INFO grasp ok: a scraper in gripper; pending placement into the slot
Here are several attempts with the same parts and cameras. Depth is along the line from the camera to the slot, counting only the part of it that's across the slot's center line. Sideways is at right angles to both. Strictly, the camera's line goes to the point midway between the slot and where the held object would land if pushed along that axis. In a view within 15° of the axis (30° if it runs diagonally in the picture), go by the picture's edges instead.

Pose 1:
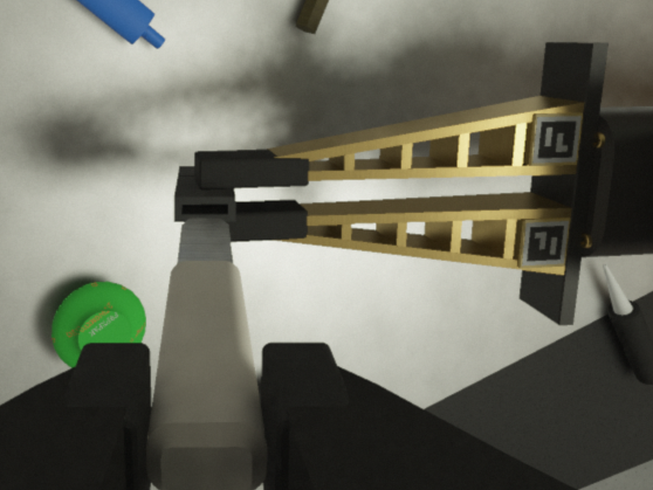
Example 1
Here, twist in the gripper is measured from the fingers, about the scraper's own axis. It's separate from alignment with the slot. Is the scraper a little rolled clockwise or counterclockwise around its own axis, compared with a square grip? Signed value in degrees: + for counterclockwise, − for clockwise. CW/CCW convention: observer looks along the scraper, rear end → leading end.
0.0

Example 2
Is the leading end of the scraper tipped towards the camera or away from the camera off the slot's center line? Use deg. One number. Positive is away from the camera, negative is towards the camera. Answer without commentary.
0.0

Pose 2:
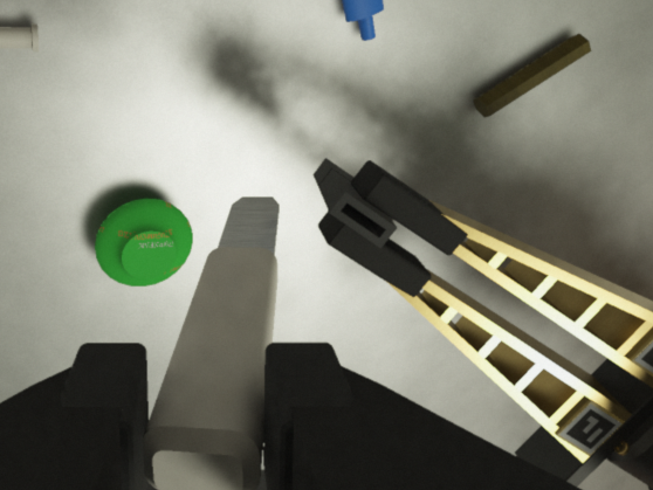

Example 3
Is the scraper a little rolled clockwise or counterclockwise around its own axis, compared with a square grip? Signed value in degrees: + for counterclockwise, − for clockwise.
+2.2

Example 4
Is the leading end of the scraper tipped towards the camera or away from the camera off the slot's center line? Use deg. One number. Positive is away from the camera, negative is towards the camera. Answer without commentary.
-0.5

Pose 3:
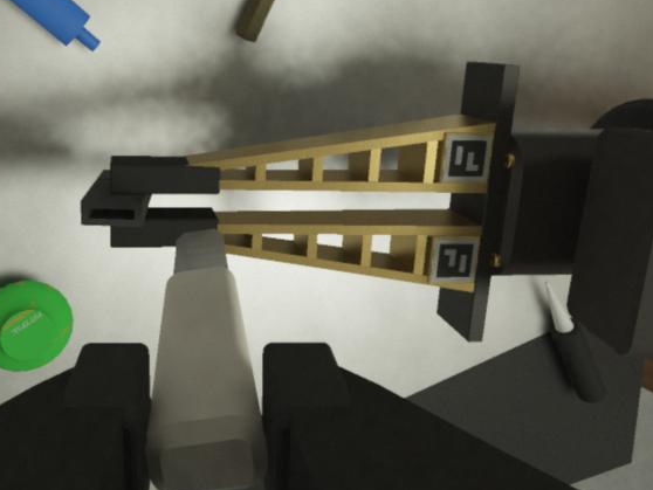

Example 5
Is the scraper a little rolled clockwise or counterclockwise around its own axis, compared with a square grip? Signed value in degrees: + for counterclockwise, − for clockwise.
+7.9

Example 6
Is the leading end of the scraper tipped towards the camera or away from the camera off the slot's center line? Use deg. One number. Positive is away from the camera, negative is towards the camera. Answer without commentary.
+2.4

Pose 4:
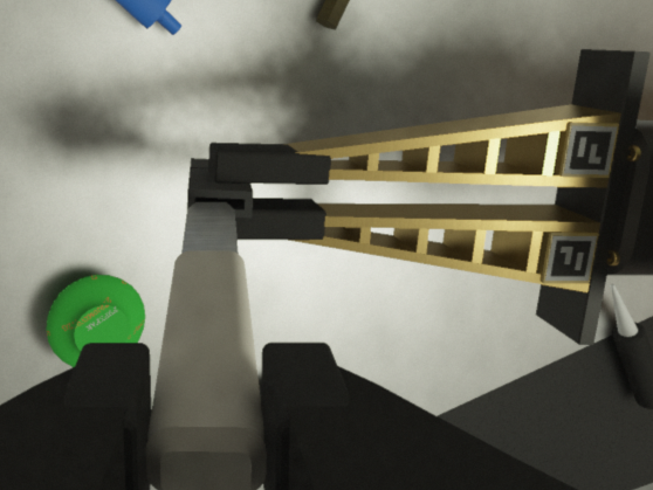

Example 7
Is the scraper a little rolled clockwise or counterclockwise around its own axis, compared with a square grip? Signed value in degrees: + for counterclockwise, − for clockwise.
0.0

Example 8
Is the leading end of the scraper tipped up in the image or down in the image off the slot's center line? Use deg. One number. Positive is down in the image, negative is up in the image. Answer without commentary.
-2.8

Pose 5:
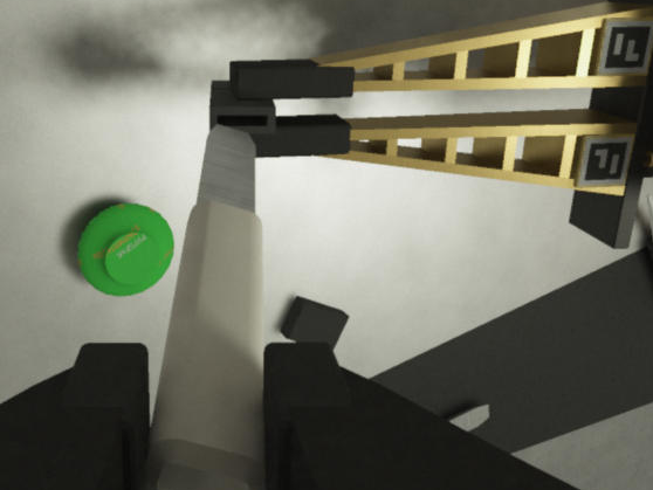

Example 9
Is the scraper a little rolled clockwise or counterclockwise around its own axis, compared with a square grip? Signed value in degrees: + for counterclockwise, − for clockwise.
-16.0

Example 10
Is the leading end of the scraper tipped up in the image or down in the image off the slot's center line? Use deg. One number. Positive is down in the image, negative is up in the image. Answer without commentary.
-10.7

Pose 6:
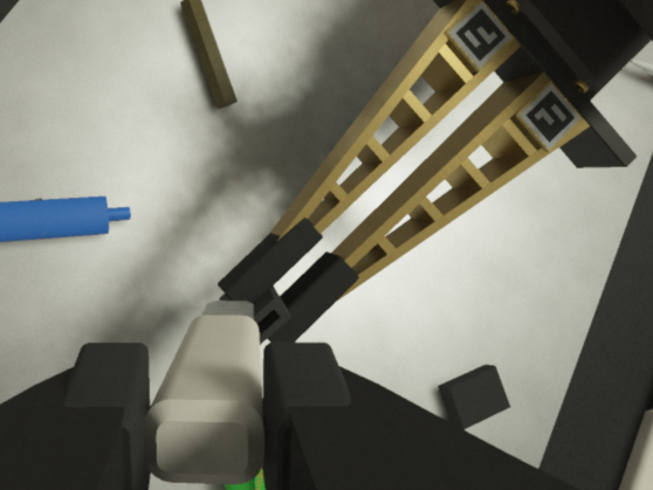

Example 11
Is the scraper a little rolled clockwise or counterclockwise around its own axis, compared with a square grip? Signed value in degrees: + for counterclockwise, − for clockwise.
0.0

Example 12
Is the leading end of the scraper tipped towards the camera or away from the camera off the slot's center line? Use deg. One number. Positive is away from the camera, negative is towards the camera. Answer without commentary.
+8.2

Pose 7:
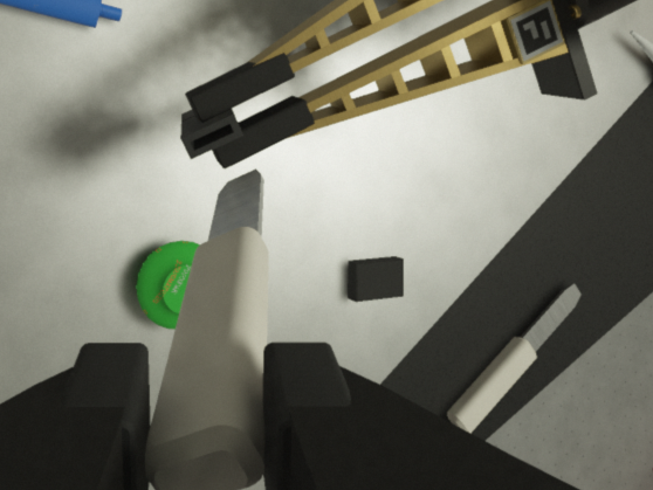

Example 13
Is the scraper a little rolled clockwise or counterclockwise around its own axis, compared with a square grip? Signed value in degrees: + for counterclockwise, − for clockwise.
+27.6

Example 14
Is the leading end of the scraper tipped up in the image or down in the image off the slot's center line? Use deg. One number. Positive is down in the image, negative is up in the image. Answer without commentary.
-4.9

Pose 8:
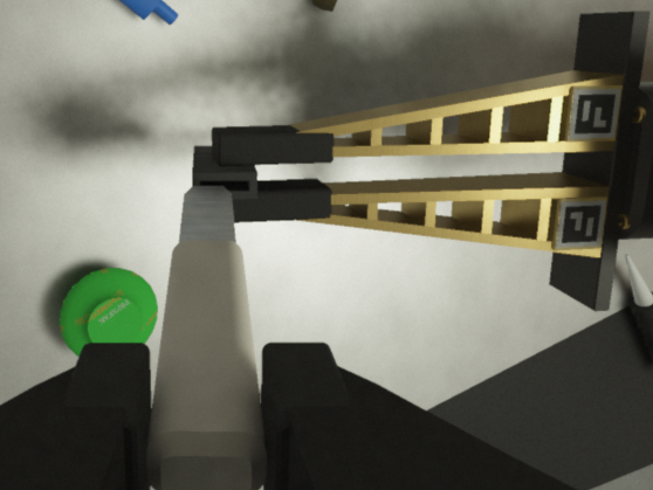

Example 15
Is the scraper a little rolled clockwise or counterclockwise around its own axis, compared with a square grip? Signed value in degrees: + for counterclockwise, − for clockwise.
0.0

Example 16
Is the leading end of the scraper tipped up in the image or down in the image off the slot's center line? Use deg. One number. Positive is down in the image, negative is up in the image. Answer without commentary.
-5.7
